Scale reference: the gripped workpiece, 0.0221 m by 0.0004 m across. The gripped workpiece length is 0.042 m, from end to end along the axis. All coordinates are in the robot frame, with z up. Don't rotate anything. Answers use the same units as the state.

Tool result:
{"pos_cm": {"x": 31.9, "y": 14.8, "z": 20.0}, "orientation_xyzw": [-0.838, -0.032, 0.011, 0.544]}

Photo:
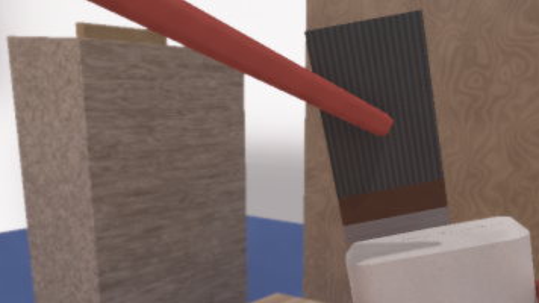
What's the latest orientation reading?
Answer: [-0.838, -0.032, 0.011, 0.544]
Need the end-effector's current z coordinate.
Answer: 20.0 cm
